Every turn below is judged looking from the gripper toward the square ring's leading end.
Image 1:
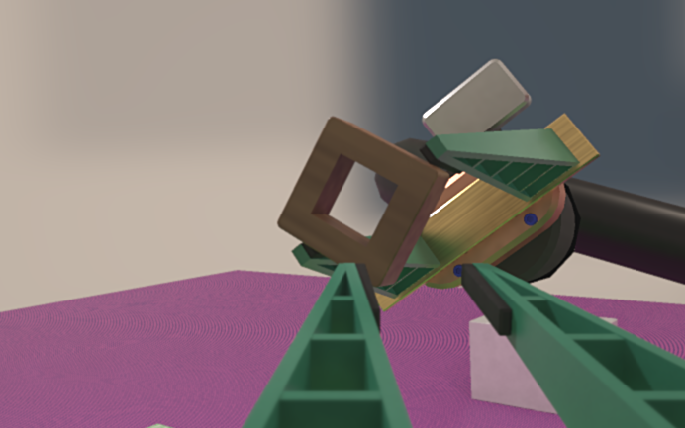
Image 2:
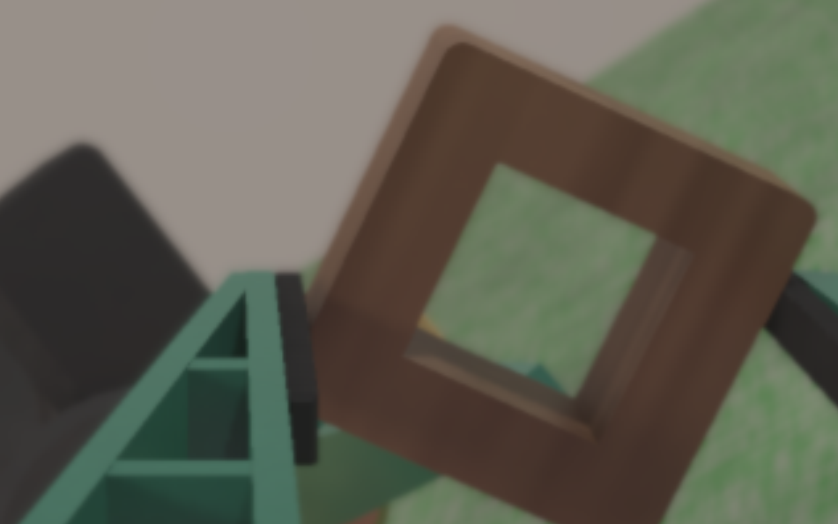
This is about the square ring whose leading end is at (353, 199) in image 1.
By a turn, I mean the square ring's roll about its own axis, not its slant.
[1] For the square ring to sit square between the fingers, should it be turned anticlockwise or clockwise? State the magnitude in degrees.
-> 25 deg anticlockwise

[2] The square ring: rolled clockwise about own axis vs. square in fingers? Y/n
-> Yes
